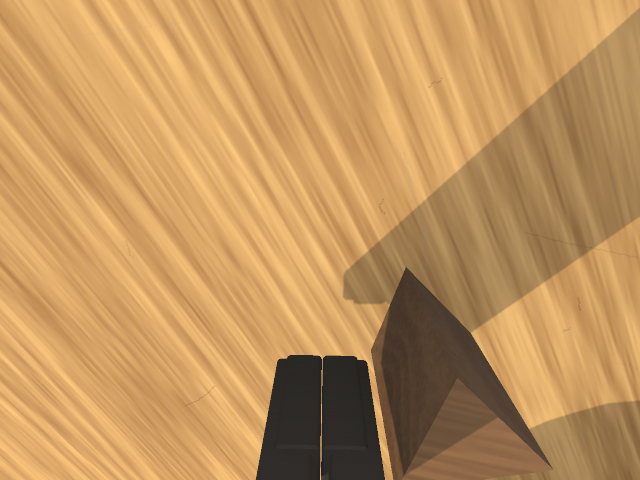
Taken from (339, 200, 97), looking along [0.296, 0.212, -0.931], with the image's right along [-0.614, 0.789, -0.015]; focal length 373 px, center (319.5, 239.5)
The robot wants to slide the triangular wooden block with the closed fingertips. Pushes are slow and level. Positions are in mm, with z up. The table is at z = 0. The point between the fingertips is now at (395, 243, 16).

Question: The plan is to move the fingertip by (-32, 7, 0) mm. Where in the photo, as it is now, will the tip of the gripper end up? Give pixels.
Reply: (422, 307)

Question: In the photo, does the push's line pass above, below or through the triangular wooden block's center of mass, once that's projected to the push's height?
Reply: Above it

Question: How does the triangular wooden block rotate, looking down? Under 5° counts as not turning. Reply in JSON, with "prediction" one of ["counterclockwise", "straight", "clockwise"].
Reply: {"prediction": "clockwise"}

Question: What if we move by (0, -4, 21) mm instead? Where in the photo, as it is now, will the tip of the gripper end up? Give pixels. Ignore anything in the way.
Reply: (306, 432)

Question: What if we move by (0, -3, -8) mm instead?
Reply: (315, 348)

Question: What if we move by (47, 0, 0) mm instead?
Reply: (228, 468)
